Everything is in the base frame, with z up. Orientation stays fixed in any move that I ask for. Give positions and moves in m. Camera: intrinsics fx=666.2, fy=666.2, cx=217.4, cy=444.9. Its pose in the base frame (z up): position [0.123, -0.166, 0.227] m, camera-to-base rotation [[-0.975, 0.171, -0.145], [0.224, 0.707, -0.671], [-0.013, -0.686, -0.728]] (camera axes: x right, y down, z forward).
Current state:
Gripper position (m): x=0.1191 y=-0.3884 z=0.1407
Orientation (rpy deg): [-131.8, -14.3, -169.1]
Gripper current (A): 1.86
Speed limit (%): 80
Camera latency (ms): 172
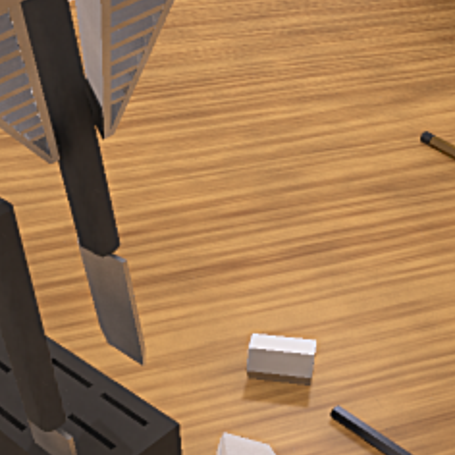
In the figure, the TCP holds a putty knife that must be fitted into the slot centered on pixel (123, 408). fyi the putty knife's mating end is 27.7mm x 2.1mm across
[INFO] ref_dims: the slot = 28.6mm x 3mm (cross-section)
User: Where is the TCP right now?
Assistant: x=0.1191 y=-0.3884 z=0.1407

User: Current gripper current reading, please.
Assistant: 1.86 A
